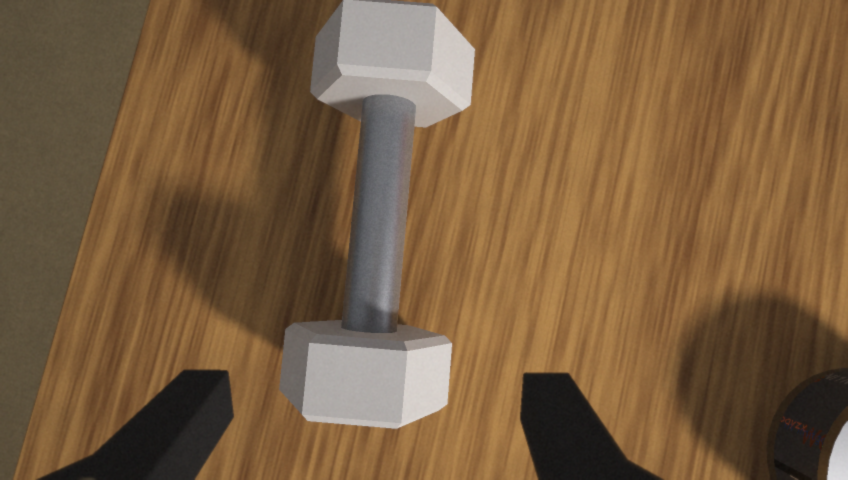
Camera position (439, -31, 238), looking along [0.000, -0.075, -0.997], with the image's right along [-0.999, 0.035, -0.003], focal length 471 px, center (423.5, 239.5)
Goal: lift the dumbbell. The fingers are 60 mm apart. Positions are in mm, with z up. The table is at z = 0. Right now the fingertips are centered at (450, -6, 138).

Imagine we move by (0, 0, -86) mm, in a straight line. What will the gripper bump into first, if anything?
The dumbbell

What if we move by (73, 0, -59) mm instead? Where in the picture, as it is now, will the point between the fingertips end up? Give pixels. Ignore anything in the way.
(176, 358)

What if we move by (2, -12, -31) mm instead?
(381, 324)

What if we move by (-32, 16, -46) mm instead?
(499, 407)

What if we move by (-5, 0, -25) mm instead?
(405, 369)

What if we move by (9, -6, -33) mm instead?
(357, 345)

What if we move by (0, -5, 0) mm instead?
(375, 369)

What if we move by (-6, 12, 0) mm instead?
(404, 452)
